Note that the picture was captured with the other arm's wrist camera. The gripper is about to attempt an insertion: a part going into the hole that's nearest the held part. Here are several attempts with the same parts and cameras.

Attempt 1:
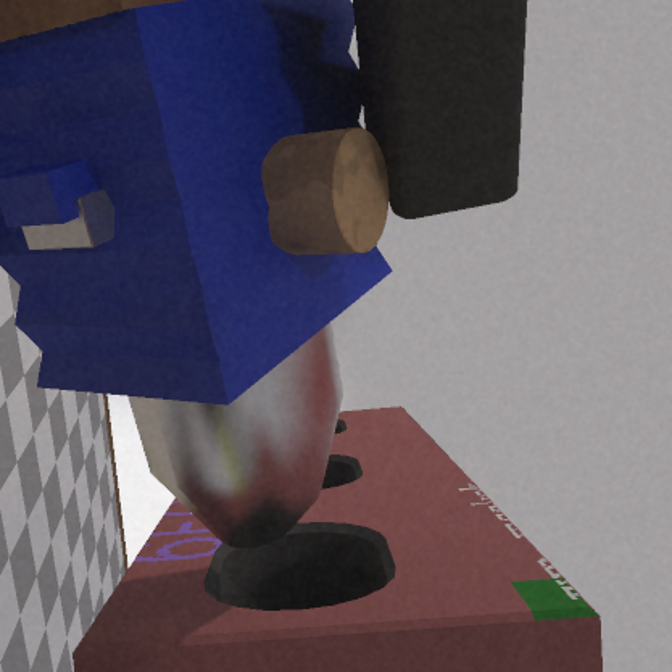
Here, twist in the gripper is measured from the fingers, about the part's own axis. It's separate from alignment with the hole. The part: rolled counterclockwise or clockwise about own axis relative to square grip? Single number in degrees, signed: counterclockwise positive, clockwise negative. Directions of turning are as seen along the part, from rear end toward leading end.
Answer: -32
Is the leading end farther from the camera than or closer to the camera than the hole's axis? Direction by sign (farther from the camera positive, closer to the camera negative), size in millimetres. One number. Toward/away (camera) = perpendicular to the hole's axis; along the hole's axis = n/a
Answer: -2
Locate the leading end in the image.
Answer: [269, 509]

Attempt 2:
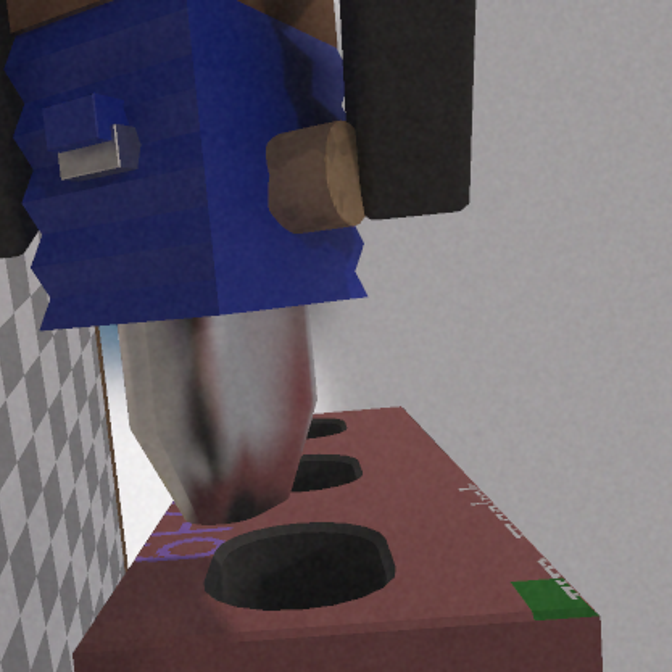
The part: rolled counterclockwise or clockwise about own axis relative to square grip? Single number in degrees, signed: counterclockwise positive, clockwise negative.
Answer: -28
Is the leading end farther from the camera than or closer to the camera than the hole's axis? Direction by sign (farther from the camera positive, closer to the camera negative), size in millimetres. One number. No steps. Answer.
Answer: -1
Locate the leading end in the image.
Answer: [238, 506]

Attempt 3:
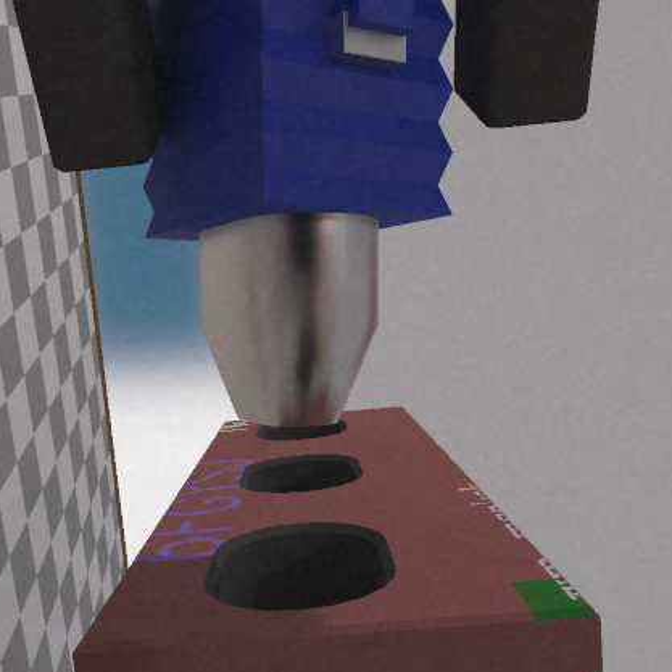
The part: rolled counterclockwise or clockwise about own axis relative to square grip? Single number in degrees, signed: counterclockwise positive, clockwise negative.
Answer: +31
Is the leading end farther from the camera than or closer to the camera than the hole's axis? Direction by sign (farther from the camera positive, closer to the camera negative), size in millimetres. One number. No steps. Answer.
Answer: +2
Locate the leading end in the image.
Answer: [286, 419]

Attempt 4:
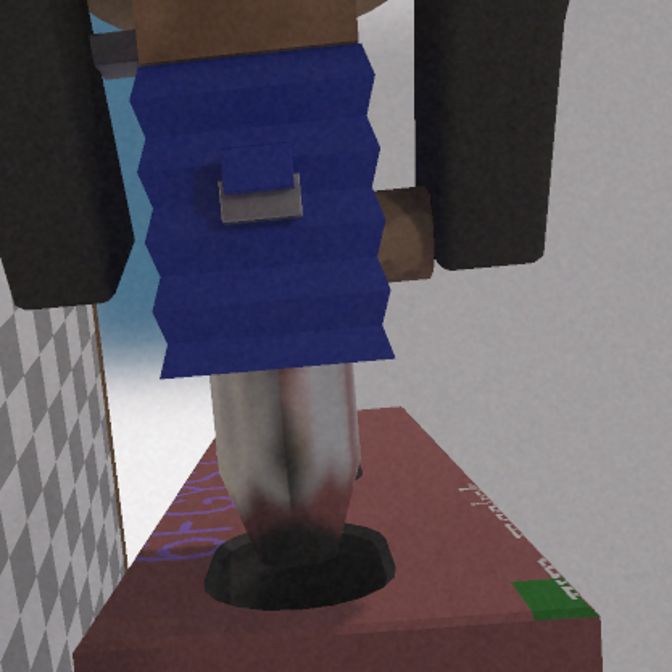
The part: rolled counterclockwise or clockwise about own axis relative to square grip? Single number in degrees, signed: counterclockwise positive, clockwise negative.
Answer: 0
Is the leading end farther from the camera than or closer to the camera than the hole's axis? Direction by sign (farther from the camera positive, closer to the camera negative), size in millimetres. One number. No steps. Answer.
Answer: 0
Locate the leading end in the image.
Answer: [298, 546]
